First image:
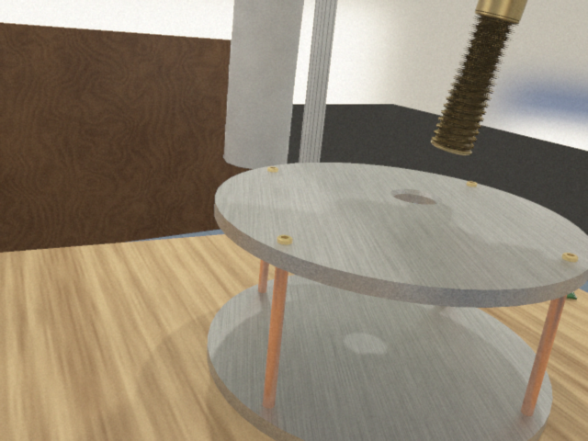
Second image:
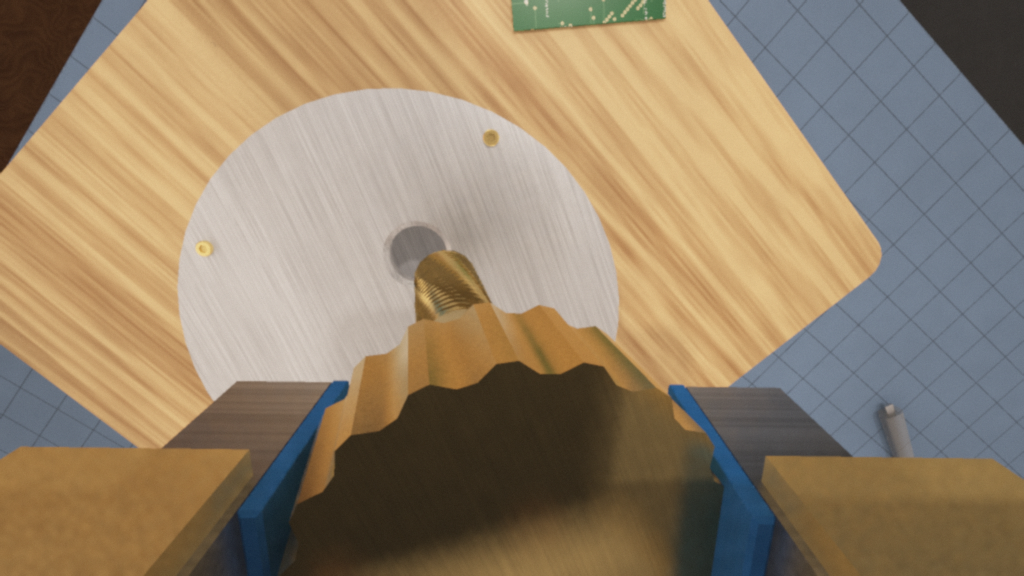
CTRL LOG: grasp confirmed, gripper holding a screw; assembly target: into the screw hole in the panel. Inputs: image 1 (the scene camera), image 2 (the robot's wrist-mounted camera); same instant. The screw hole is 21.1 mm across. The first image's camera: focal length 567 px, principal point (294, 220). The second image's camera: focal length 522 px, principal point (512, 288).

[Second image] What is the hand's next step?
Tilt the screw's rear end 8 degrees left, pivoting on its leading end. Move the screw 12.0 mm left and 2.1 mm up in the image. Then guide it straight in.
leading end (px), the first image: (450, 148)
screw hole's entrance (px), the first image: (415, 196)
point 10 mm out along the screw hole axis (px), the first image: (419, 176)
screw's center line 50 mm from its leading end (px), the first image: (489, 38)
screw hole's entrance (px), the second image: (417, 255)
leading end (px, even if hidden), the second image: (445, 279)
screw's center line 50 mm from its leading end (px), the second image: (460, 337)
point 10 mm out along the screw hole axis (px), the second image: (413, 261)
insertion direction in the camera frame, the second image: [-0.04, -0.28, 0.96]
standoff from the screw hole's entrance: 25.9 mm
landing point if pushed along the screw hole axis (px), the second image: (450, 260)
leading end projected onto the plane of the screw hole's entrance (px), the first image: (440, 201)

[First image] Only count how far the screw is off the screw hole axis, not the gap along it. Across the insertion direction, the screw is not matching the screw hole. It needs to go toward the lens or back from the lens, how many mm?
Back from the lens, 2.2 mm.

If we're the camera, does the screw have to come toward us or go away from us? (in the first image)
away from us

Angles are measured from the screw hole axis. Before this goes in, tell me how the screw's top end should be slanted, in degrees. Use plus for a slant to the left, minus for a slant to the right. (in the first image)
+8°
